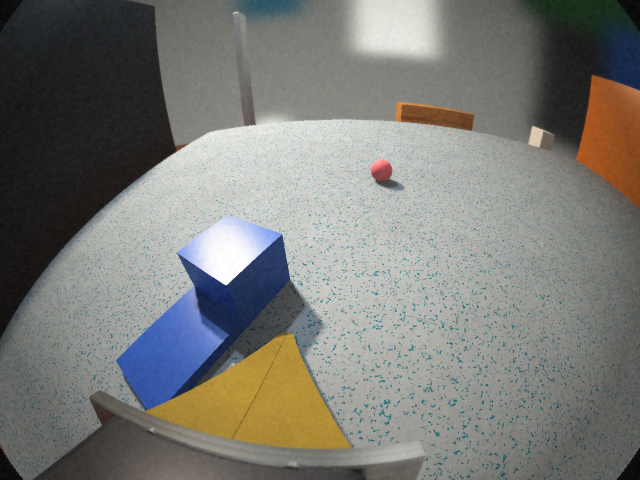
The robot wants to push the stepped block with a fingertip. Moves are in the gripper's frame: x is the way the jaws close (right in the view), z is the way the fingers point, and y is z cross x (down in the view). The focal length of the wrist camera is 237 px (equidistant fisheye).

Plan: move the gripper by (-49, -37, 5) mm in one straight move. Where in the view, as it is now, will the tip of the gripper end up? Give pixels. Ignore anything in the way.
(209, 272)

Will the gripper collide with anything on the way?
Yes
